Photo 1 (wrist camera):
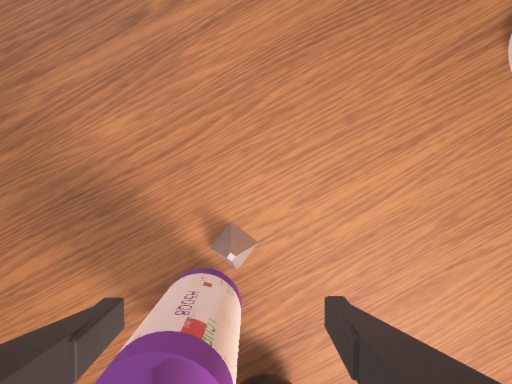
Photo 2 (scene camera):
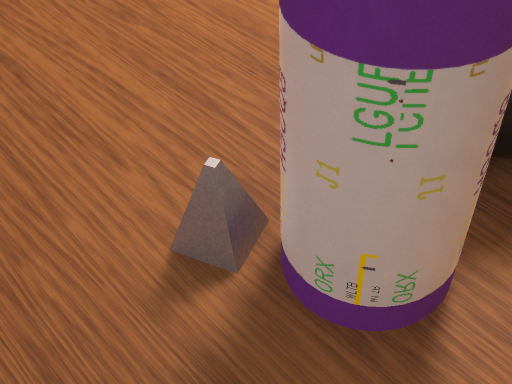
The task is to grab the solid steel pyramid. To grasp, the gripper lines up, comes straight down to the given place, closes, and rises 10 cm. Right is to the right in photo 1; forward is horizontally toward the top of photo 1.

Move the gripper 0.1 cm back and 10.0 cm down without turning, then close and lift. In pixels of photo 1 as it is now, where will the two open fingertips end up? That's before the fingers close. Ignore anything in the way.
(183, 253) and (289, 253)

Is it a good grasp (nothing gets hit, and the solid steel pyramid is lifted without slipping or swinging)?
No.

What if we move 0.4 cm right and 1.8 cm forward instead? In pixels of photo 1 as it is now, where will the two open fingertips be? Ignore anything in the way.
(133, 266) and (333, 265)

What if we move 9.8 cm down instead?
(183, 253) and (290, 252)
